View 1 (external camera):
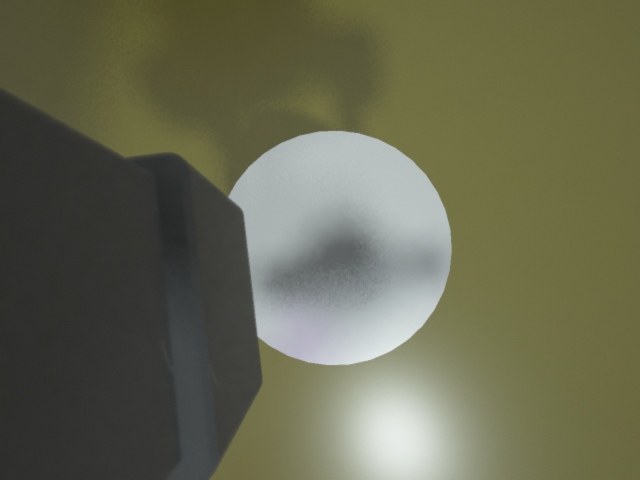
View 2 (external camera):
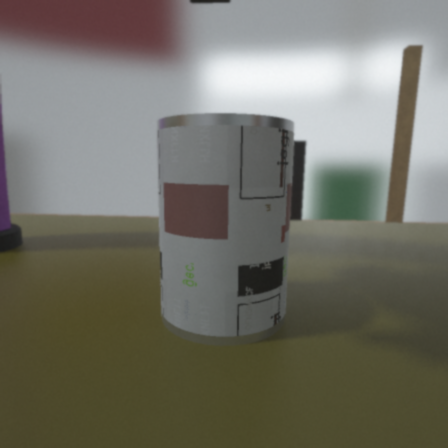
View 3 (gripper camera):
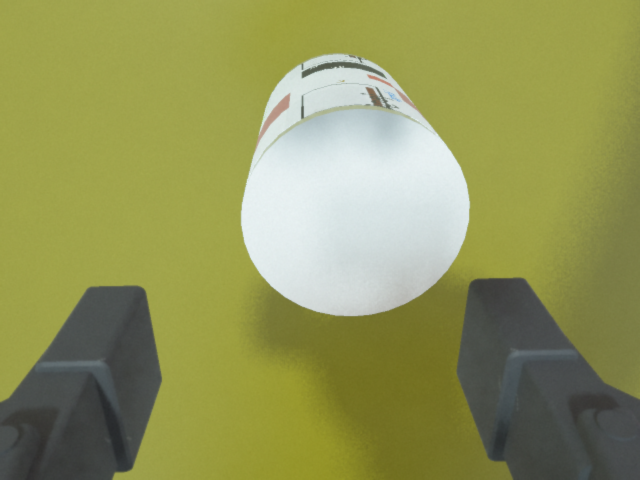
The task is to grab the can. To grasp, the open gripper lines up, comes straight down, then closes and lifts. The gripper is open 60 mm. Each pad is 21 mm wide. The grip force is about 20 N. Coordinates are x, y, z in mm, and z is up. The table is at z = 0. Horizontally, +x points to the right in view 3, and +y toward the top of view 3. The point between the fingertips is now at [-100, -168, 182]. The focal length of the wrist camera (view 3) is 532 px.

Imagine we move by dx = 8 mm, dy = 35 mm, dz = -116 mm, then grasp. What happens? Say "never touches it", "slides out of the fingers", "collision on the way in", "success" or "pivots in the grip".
slides out of the fingers

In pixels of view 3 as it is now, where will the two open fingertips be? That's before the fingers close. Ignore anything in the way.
[243, 55] and [411, 54]

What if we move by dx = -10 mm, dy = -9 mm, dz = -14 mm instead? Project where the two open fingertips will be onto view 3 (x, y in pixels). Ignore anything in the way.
[132, 331] and [399, 325]

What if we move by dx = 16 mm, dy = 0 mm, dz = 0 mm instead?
[238, 335] and [542, 328]
